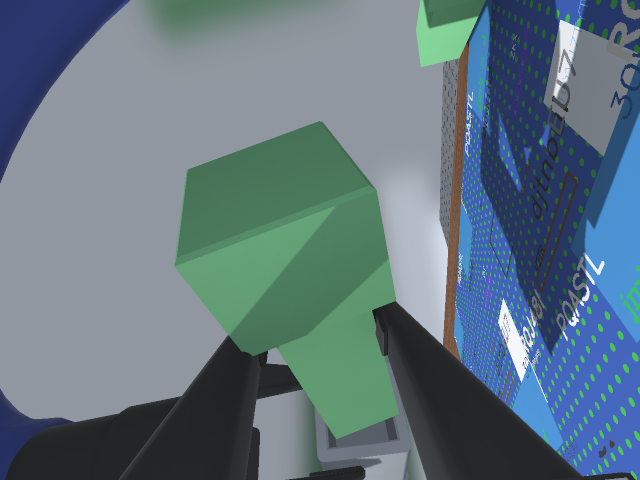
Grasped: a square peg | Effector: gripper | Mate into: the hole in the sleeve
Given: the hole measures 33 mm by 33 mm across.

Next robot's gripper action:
Tilt the square peg's rear end 7.5° right, pivoting on its tip. Turn it 11.0° clockwise, as seen from its rear end. Shift the square peg 2 mm away from the camera. Then guide it straight in.

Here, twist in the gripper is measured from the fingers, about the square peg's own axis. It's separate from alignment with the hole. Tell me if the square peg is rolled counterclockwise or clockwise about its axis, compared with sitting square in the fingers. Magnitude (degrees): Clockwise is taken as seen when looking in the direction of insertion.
counterclockwise, 10.7°

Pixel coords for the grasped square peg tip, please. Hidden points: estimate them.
[356, 394]

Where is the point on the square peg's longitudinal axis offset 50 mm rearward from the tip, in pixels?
[331, 336]

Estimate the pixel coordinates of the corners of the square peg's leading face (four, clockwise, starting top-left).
[319, 378], [374, 356], [399, 414], [336, 439]

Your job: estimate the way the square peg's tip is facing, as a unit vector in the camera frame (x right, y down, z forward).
[0.25, 0.72, 0.65]

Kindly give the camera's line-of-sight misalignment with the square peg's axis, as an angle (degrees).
25.3°

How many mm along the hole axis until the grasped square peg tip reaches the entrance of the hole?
21 mm

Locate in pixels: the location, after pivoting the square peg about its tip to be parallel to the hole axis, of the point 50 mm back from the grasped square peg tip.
[349, 337]

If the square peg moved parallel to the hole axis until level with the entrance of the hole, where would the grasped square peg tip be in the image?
[358, 412]
